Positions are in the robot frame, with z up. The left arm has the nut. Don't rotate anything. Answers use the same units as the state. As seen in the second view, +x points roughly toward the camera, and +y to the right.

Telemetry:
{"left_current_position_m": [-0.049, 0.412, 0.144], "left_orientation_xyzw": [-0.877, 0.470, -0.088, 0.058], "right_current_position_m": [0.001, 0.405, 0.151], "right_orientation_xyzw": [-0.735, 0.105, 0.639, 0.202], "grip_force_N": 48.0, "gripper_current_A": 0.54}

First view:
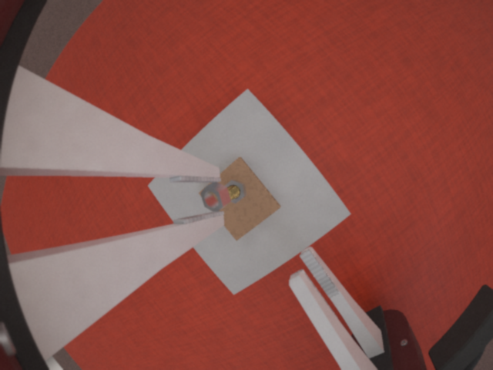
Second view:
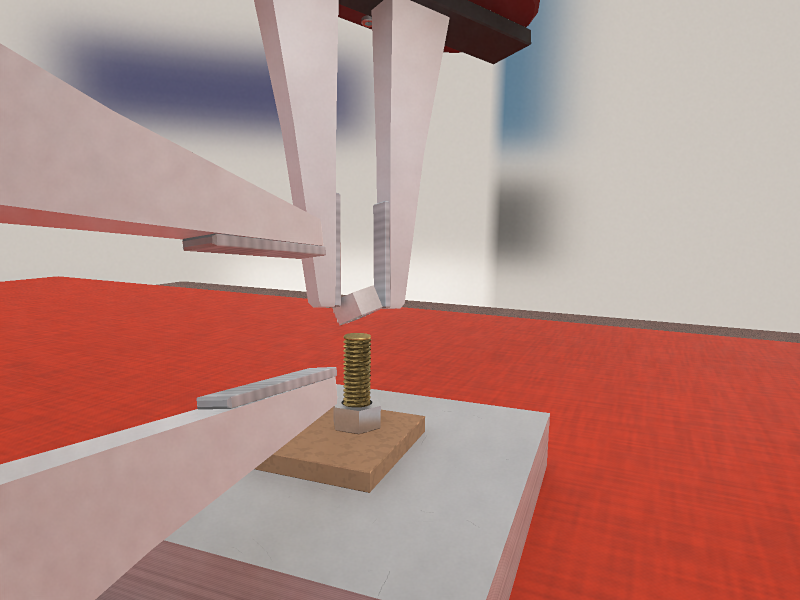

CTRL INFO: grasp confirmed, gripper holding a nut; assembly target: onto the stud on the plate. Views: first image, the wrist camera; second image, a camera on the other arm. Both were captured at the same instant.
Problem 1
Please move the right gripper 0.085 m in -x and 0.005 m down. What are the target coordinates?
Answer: [-0.084, 0.405, 0.146]
